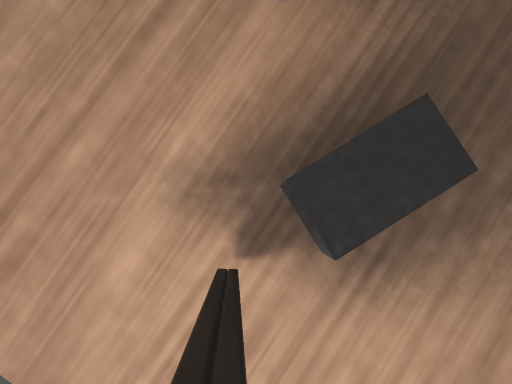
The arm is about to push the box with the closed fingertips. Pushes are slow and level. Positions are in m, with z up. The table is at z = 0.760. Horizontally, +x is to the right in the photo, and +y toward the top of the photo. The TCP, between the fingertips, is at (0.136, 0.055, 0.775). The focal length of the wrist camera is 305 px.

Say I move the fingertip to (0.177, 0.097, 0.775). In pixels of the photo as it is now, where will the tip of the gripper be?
(326, 172)

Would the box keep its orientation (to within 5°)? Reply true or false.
false

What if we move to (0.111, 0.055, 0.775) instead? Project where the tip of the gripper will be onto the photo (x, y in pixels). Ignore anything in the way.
(164, 276)

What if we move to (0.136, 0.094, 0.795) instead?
(223, 171)
